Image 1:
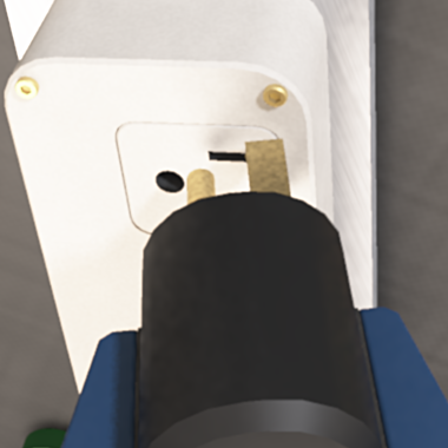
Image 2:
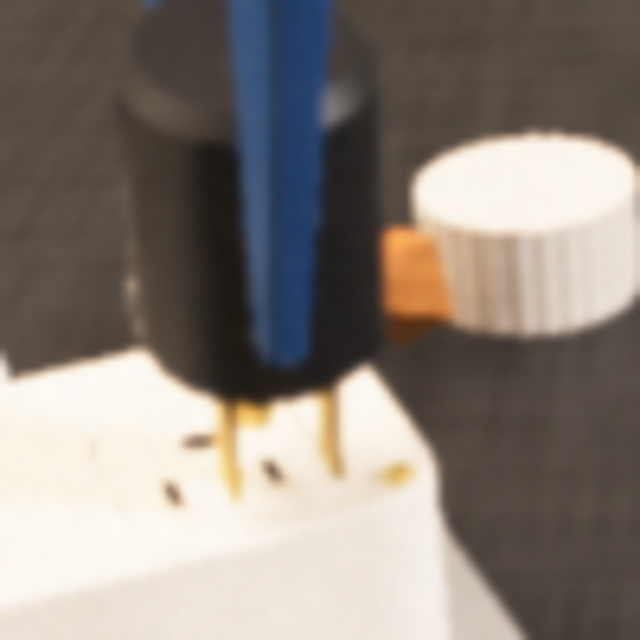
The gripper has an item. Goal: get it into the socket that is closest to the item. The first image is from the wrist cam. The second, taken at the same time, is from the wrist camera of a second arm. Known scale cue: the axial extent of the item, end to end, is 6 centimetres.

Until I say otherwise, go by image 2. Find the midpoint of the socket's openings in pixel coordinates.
(211, 462)

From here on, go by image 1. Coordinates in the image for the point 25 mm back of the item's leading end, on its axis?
(244, 283)

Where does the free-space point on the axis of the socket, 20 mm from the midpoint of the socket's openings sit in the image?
(179, 266)

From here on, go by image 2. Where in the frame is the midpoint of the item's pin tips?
(269, 450)

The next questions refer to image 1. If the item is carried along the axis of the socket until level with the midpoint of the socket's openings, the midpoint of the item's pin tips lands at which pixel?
(238, 159)

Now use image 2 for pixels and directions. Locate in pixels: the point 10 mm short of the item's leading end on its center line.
(265, 389)

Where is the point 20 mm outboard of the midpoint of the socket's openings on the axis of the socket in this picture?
(192, 321)

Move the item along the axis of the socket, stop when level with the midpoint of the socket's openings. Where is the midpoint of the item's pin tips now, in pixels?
(272, 477)

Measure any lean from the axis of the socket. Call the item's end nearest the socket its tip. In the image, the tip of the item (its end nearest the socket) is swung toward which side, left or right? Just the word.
left

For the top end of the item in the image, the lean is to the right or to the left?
right

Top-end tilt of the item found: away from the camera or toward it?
The top end is tilted 12° toward the camera.

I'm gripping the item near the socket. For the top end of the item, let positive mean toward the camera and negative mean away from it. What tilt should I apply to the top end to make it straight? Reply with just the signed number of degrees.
-12

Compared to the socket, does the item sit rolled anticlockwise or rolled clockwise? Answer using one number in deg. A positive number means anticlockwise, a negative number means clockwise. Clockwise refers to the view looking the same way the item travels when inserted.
-1

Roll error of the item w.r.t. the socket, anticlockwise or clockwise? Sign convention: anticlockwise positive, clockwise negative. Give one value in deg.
-1

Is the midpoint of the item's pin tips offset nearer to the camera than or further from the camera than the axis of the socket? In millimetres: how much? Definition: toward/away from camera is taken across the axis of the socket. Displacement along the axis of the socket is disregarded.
5.5 mm nearer

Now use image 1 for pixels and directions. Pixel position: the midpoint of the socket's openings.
(202, 183)

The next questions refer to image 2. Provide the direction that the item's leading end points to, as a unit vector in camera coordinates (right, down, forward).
[0.02, 0.75, 0.66]

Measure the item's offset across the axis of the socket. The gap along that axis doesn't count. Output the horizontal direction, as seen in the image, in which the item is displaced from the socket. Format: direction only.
right

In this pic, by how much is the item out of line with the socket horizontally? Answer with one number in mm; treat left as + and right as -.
-7.3 mm

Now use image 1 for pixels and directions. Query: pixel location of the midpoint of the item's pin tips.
(235, 174)

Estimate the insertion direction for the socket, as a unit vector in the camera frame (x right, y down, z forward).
[0.16, -0.58, 0.80]

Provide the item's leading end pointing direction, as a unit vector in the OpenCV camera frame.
[-0.06, -0.58, 0.82]

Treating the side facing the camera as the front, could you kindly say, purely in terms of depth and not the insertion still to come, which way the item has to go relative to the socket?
Toward the back

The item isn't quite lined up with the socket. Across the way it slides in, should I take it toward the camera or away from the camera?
away

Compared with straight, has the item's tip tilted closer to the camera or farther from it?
Farther from the camera.
